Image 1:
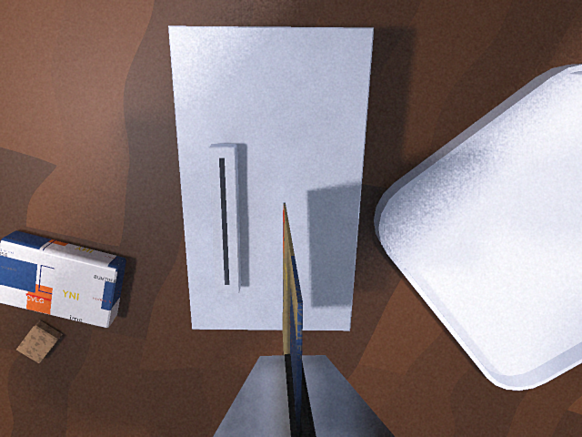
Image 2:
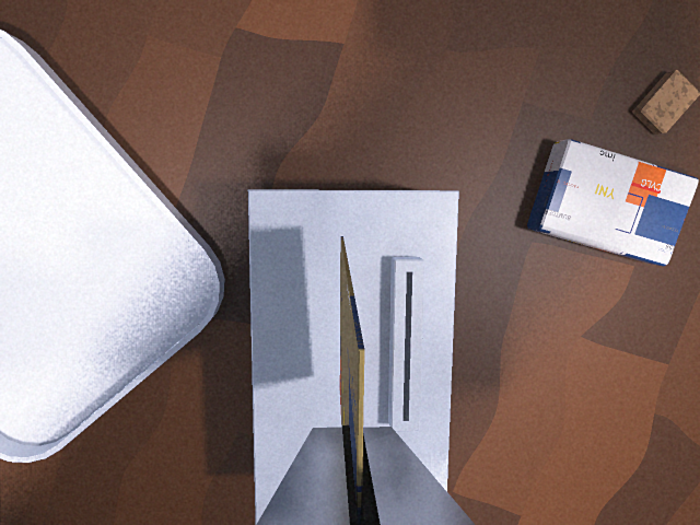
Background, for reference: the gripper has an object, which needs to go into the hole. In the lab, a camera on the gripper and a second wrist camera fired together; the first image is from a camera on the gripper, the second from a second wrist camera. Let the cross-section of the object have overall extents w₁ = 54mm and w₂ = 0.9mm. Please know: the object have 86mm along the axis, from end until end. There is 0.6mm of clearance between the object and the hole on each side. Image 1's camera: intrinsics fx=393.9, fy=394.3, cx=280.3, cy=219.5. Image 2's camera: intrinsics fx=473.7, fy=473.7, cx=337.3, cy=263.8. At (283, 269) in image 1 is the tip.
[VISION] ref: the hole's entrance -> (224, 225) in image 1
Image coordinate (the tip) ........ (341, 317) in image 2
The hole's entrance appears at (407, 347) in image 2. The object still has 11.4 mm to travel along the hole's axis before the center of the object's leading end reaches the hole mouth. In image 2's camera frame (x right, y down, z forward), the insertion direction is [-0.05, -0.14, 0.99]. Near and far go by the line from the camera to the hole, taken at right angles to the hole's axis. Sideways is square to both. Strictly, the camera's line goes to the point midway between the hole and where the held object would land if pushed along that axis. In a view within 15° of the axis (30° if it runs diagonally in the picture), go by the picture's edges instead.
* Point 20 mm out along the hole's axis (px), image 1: (216, 244)
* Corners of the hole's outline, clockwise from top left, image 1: (218, 158), (224, 158), (229, 284), (224, 284)
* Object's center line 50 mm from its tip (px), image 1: (289, 336)
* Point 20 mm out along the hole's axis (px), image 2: (420, 367)
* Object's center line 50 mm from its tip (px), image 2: (348, 395)
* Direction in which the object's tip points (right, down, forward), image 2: [-0.02, -0.24, 0.97]
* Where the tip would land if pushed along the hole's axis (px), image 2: (339, 309)
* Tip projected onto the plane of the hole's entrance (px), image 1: (283, 257)

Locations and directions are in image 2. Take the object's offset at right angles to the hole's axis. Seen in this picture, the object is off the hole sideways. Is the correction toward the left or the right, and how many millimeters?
Toward the right, 16.3 mm

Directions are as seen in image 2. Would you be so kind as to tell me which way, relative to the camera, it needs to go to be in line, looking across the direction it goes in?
Away from the camera

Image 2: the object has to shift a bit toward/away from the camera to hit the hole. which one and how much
away, 23.1 mm

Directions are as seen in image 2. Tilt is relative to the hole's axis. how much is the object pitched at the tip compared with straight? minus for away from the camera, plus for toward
+5°

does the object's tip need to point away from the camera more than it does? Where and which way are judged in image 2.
yes

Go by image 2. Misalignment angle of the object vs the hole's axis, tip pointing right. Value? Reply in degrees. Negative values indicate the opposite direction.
4

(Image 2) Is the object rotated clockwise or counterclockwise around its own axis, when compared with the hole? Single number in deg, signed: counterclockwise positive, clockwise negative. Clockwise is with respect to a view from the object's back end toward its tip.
0

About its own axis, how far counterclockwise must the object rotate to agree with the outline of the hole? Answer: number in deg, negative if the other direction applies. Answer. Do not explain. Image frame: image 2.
0

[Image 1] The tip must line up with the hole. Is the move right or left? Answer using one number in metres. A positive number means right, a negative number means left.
-0.0265

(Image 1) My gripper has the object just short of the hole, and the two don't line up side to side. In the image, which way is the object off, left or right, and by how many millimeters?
Right, 26.5 mm
